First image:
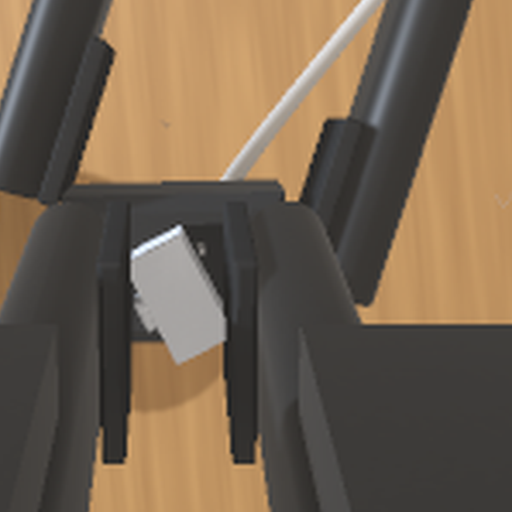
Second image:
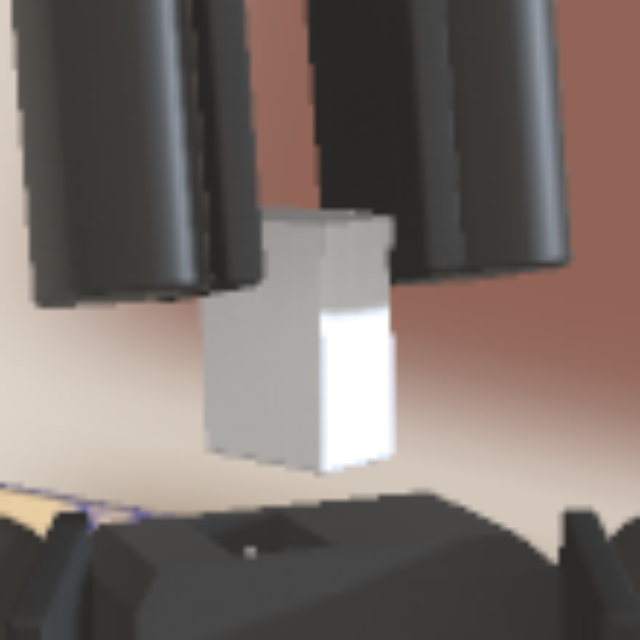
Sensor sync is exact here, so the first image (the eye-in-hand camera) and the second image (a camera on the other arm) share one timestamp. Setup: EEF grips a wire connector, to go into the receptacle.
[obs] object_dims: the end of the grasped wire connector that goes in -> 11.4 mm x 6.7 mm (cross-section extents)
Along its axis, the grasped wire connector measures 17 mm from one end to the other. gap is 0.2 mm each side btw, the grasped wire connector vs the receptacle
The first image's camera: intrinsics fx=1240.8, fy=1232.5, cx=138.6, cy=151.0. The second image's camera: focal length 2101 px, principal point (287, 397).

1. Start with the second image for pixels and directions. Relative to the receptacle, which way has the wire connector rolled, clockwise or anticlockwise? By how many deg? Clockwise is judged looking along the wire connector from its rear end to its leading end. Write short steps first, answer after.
Across its leading end, its midline runs from (240, 444) to (358, 467)
Matched to the receptacle, that would run from (272, 440) to (325, 472)
So it's rolled about 27° anticlockwise
Answer: anticlockwise, 27 degrees
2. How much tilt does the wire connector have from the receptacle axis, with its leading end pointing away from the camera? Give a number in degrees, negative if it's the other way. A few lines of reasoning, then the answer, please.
If it were straight, the wire connector would be seen about 79° from end-on
It's seen about 78° from end-on
Its rear end leans 79 - 78 = 1° nearer to the camera, so its leading end points further from the camera
Answer: 1
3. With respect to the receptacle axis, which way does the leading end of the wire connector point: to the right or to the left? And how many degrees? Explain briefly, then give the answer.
Leading end at (298, 455)
10 mm back along its center line: (295, 311)
If it were straight, that would be at (293, 310)
The difference has a component of 1.3 px to the right
At about 14.77 px/mm, that's 1.3 / 14.77 = 0.1 mm
Its rear end leans asin(0.1 / 10) = 1° that way, so its leading end points to the left
Answer: left, 1 degree
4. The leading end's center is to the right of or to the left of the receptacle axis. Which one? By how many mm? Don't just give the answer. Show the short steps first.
Leading end at (298, 455), receptacle at (258, 533)
Gap along the axis ≈ 5.1 mm
Pushed straight in, it lands at (300, 529)
Its miss has a component of 42.4 px to the right
Scale that way ≈ 14.56 px/mm
Offset = 42.4 / 14.56 = 2.9 mm
Answer: right, 2.9 mm
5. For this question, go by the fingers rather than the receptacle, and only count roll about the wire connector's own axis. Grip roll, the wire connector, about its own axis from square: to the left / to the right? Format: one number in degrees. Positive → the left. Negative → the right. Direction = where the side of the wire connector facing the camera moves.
-28
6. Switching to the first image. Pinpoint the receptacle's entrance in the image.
(202, 268)
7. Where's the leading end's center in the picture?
(178, 276)
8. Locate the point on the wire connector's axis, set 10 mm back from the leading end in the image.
(178, 290)
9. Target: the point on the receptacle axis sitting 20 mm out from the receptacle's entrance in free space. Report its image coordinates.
(205, 301)
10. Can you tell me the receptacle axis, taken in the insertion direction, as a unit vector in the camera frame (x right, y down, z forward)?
[0.03, -0.09, 1.00]
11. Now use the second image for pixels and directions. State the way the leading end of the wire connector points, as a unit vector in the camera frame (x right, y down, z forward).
[0.02, 0.98, 0.19]
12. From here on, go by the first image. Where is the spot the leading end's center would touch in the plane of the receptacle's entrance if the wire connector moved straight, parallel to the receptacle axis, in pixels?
(178, 269)
